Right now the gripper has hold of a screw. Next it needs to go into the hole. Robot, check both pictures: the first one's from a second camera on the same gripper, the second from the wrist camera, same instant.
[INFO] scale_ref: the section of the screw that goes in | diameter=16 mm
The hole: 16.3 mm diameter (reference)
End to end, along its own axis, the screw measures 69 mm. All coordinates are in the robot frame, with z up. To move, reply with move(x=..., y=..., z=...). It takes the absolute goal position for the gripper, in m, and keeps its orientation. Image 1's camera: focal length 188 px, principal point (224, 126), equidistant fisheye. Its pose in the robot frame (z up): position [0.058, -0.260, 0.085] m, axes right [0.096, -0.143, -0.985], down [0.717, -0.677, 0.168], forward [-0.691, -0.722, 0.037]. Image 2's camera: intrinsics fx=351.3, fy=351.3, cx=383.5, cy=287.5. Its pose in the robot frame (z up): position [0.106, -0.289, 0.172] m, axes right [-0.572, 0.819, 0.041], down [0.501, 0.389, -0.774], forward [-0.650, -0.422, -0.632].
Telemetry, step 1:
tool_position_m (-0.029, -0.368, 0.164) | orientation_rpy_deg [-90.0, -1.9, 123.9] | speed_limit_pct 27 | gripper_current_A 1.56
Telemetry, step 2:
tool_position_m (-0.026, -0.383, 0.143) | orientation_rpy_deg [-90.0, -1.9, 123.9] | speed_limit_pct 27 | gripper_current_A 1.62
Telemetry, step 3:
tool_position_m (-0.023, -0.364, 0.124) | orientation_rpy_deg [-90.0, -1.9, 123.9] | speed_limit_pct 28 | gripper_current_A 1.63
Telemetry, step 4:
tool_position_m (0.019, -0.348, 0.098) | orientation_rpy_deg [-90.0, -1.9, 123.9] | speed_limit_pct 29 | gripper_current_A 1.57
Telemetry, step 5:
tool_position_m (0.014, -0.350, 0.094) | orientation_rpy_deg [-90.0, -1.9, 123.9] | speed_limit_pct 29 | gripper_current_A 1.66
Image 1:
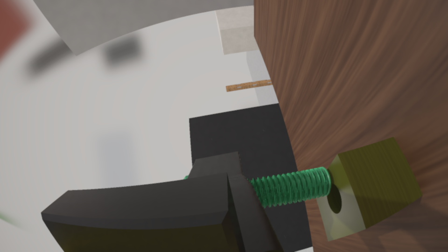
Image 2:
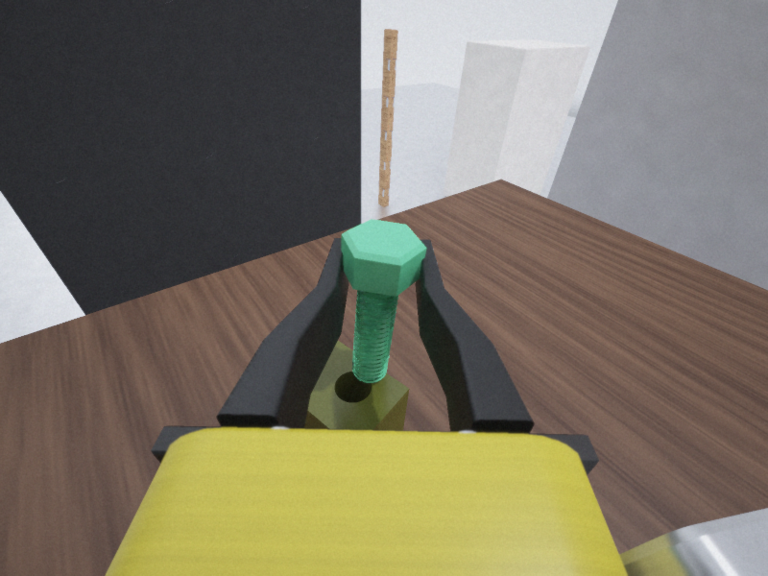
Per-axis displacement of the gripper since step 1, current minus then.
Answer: (0.043, 0.018, -0.070)
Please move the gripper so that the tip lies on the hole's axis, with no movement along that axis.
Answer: move(x=0.024, y=-0.351, z=0.094)
